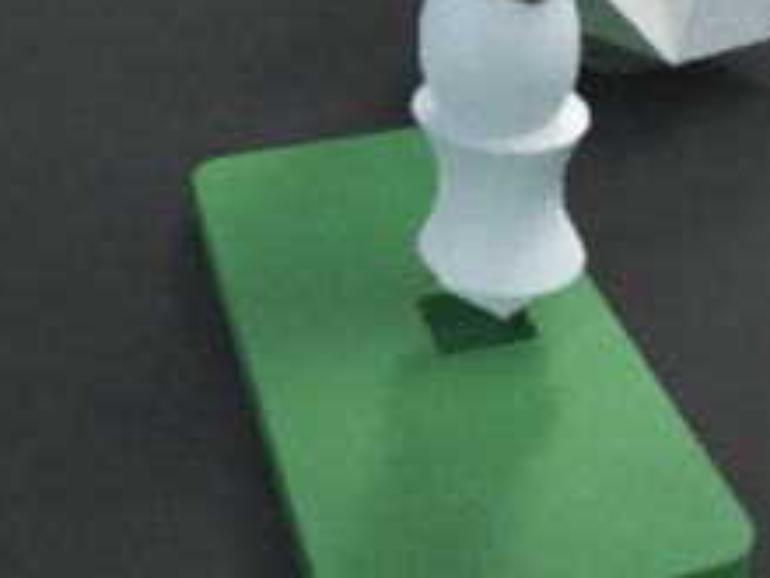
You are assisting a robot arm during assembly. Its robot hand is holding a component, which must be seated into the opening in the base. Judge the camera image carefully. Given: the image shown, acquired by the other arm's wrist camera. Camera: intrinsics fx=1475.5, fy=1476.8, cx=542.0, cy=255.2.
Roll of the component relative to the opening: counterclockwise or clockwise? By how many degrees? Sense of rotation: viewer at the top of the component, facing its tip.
30° counterclockwise
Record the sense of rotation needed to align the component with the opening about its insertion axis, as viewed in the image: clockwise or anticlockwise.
clockwise
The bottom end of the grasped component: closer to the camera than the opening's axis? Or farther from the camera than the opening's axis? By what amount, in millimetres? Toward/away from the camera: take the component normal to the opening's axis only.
1 mm farther
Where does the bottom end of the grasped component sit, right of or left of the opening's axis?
Right
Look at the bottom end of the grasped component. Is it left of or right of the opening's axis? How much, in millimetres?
3 mm right
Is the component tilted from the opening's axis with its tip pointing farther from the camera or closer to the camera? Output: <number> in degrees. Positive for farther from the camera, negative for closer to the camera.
0
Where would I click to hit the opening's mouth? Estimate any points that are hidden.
(475, 317)
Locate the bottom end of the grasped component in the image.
(500, 283)
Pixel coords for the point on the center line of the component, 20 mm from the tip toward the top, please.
(500, 148)
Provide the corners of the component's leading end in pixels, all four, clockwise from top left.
(441, 285), (497, 250), (559, 281), (504, 318)
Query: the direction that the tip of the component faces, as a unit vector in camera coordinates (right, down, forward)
[-0.01, 0.83, 0.56]
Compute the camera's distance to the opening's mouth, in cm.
19.2 cm
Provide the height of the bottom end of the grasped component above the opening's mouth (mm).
5
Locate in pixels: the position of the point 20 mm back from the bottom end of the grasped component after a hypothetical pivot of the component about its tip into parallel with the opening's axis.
(500, 148)
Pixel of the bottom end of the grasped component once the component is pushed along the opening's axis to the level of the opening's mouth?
(500, 313)
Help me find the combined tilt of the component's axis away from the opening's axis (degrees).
0
